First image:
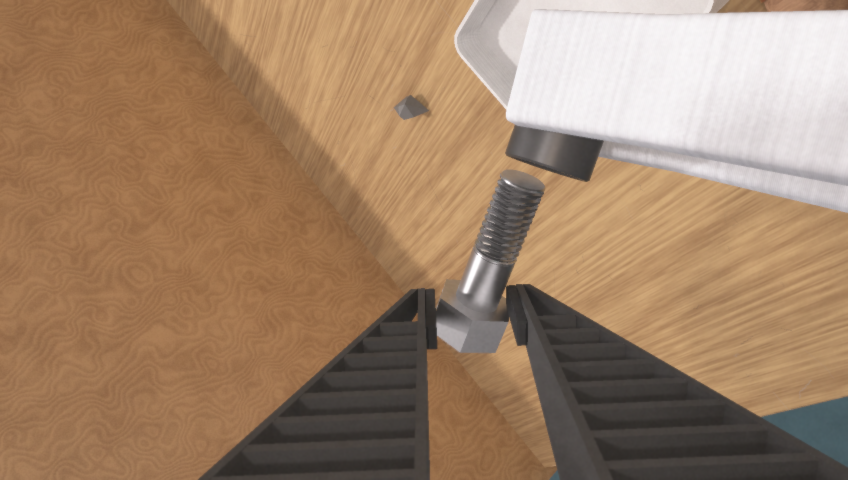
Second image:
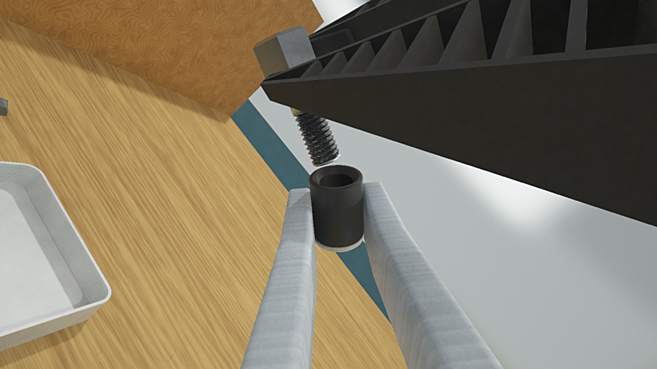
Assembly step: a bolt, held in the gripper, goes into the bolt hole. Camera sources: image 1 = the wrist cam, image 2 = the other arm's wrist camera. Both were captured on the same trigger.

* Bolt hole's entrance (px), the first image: (546, 168)
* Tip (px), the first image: (523, 179)
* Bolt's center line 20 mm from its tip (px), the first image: (491, 261)
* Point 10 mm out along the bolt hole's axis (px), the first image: (529, 216)
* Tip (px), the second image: (327, 160)
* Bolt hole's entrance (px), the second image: (335, 175)
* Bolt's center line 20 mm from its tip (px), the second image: (304, 101)
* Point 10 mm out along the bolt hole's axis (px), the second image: (334, 146)
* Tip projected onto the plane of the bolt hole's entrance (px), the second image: (327, 169)
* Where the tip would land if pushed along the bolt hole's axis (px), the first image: (529, 163)
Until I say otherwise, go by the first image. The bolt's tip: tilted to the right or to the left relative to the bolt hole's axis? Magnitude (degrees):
Right, 2°
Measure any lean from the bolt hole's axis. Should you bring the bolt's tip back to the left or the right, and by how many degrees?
The left, 2°
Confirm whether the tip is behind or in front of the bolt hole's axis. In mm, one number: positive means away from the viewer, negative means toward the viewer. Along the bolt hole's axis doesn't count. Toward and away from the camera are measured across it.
4.1
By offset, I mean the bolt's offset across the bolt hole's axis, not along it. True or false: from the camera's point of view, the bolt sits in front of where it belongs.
False
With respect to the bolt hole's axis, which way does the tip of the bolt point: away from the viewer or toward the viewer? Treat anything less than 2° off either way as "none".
Toward
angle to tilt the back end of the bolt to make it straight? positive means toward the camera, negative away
+19°
